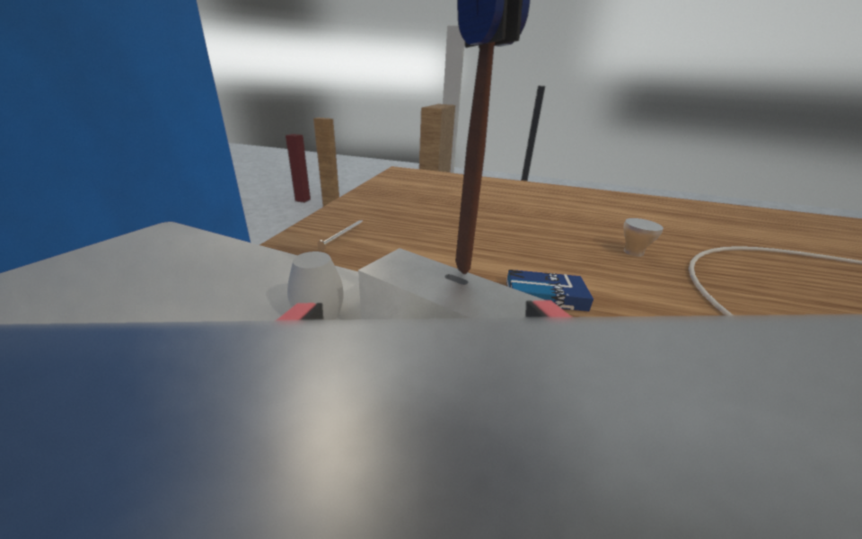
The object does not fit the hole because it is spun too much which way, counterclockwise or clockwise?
clockwise
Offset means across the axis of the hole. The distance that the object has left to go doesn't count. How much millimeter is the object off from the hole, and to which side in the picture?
2.6 mm to the right
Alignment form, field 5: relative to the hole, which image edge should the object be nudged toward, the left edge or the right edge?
Left edge
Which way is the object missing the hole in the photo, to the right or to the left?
It's missing it to the right.
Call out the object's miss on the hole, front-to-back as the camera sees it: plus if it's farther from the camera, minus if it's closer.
+6.1 mm
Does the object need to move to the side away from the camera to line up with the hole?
No
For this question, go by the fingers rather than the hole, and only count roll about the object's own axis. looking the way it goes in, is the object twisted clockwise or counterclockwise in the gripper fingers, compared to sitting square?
clockwise
